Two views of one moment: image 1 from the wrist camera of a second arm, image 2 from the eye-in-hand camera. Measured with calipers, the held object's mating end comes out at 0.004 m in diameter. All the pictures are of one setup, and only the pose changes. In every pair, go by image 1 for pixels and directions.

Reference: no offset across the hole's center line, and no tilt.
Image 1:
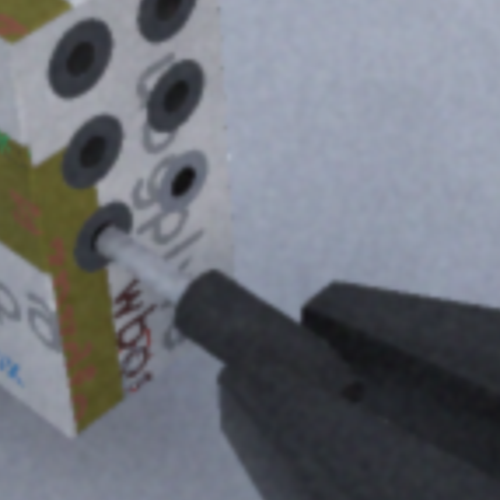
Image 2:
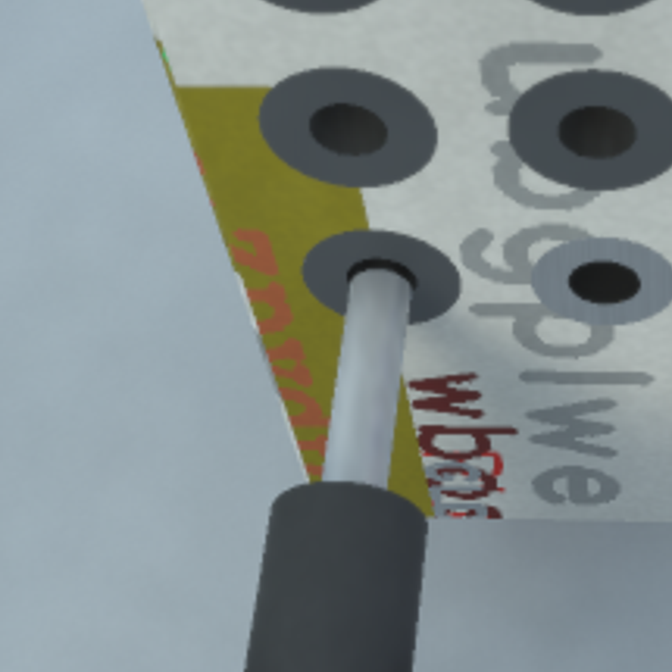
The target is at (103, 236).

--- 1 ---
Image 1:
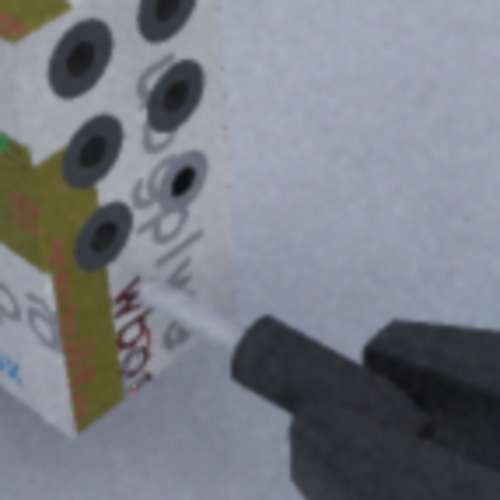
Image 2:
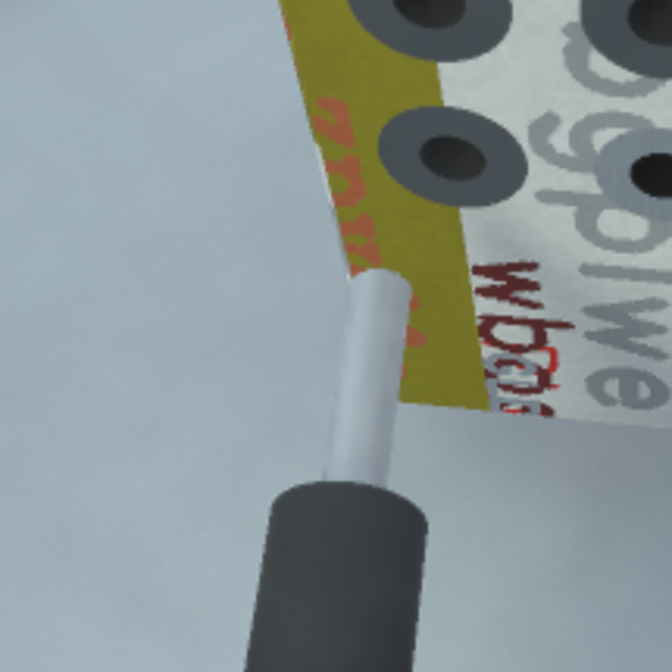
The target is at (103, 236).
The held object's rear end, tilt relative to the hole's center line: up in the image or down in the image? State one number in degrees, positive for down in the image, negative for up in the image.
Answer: -4
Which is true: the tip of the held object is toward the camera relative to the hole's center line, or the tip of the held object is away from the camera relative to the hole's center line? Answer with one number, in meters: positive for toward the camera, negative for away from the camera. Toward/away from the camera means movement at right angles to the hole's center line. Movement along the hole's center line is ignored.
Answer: 0.0014

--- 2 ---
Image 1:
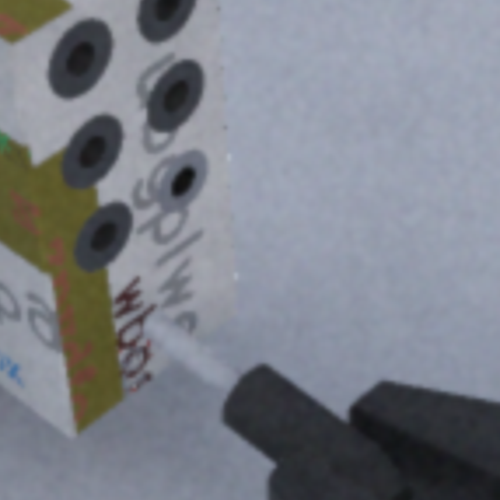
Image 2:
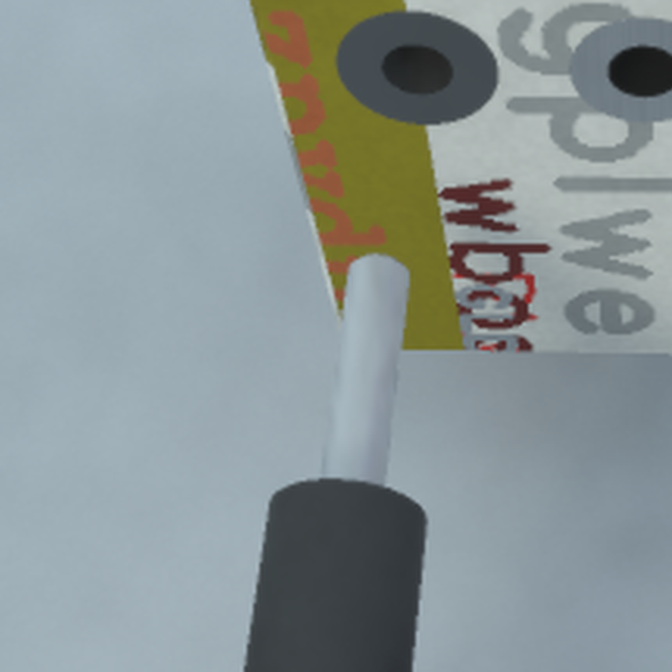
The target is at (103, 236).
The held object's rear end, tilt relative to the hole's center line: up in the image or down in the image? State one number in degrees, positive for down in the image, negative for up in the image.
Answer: 2
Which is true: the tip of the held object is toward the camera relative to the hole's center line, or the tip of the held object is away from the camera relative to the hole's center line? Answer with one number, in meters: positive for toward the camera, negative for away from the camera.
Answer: -0.0049
